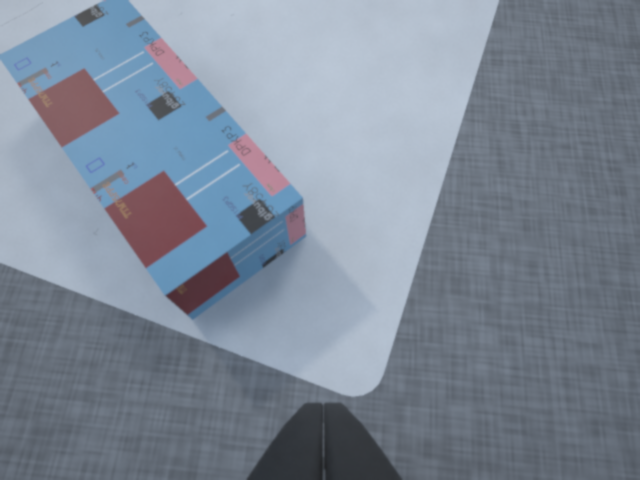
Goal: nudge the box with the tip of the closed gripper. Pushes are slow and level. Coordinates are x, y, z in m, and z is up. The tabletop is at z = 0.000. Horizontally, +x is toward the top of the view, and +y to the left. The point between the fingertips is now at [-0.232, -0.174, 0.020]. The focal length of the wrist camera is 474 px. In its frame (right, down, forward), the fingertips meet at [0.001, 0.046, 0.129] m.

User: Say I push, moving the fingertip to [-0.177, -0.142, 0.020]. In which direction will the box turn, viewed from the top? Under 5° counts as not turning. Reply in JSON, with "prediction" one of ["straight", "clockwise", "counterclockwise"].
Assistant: {"prediction": "straight"}

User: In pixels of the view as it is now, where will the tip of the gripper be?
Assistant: [221, 226]
